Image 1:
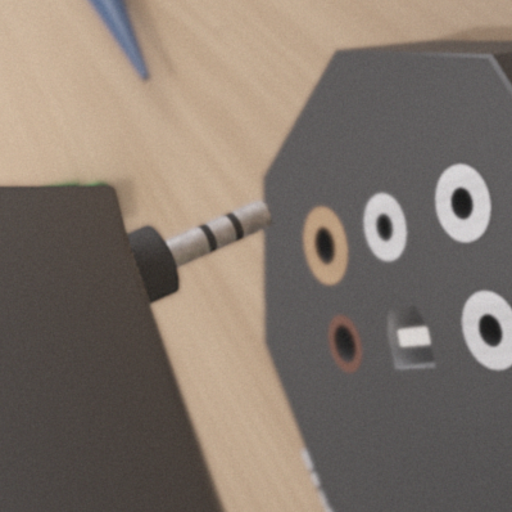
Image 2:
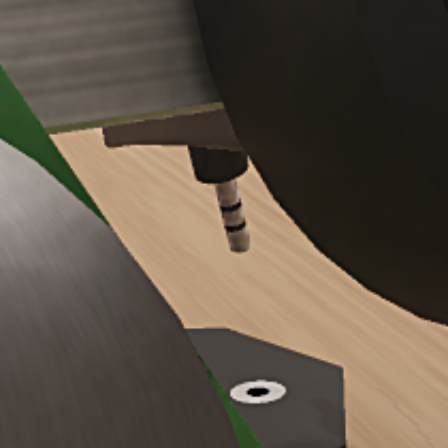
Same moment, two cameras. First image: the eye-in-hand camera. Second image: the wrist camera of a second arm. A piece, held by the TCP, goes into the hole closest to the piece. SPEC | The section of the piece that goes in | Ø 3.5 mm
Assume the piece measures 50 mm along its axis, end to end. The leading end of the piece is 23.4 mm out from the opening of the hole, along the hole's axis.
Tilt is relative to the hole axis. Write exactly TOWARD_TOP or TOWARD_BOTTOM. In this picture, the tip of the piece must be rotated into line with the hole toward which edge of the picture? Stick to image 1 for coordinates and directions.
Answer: TOWARD_BOTTOM

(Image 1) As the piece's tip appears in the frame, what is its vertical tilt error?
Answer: Tip tilted up

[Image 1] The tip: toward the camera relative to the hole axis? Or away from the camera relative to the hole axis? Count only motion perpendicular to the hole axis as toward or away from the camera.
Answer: Away

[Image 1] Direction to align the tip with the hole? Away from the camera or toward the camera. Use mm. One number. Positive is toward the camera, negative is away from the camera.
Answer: 3.0

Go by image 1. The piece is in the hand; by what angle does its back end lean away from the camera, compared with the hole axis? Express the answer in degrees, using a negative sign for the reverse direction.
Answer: 1

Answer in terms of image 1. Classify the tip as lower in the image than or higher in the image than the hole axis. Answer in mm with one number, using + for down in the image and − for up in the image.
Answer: -2.1

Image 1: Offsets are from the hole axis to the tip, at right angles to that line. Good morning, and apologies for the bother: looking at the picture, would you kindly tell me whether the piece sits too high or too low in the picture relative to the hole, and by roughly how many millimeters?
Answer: Too high, by 2.1 mm
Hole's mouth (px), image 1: x=462, y=203
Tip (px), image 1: x=266, y=212
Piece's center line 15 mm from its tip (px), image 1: x=153, y=262
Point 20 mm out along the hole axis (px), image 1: x=308, y=224
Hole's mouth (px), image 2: x=257, y=392
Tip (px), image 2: x=241, y=249
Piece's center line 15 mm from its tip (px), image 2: x=220, y=164
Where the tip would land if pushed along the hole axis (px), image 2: x=249, y=384
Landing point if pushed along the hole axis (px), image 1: x=443, y=188

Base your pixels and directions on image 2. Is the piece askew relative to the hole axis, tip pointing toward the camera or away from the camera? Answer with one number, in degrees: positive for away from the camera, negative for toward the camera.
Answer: 12
